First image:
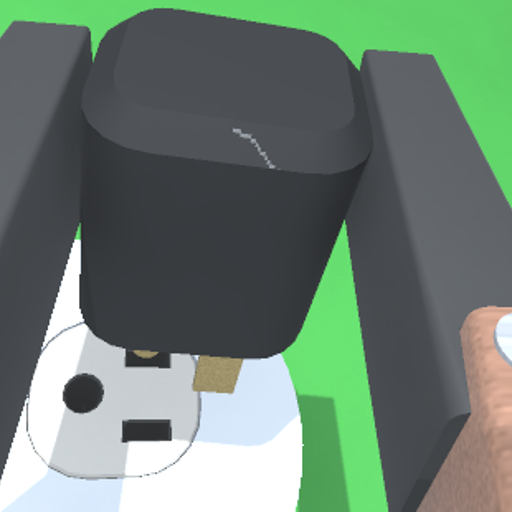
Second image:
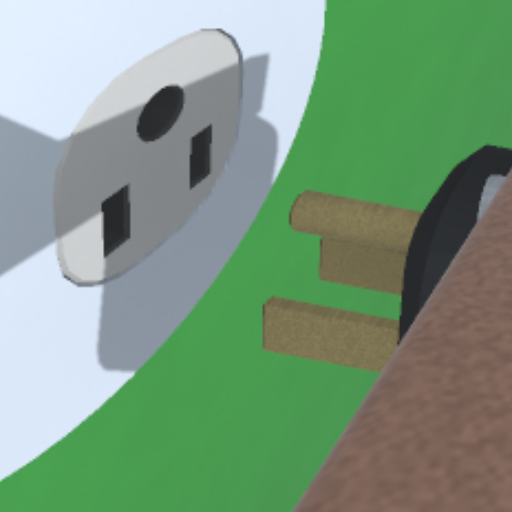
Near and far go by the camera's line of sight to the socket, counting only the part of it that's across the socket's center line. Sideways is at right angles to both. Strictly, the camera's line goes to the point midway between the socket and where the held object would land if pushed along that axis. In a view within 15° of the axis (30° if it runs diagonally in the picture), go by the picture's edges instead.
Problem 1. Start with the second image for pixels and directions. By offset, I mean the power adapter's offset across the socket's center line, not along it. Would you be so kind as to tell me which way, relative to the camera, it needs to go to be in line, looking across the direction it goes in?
Toward the camera
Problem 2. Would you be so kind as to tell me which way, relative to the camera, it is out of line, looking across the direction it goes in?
Away from the camera
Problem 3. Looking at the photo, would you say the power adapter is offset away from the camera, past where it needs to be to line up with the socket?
Yes
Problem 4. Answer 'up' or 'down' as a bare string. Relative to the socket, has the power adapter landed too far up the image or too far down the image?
down
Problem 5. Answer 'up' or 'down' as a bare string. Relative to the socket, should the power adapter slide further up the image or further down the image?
up
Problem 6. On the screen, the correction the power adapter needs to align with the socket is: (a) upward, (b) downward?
(a) upward
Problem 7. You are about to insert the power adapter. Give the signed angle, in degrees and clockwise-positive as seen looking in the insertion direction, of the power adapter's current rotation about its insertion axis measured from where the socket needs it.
+8°
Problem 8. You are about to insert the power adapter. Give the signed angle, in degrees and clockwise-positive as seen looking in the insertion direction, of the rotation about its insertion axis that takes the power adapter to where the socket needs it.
-8°
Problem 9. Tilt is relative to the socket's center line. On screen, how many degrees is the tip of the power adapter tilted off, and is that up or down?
9°, down
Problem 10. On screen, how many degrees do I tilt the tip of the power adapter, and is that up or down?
9°, up
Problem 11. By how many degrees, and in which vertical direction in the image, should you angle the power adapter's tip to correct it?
9° up
